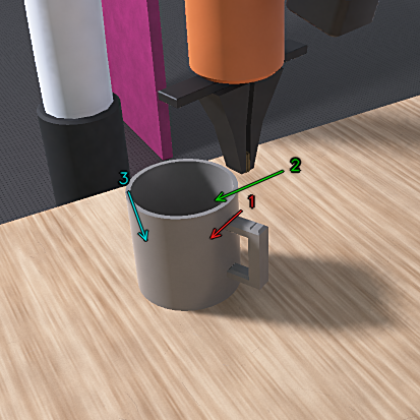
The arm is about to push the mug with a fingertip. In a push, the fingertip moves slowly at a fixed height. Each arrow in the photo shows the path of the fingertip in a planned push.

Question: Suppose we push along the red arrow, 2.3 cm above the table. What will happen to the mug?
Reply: It slides along with almost no turn.
